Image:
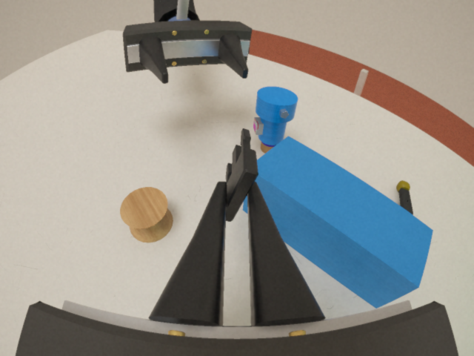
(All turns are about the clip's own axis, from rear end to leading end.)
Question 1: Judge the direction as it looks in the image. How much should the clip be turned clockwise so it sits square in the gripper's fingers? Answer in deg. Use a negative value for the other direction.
-19.6
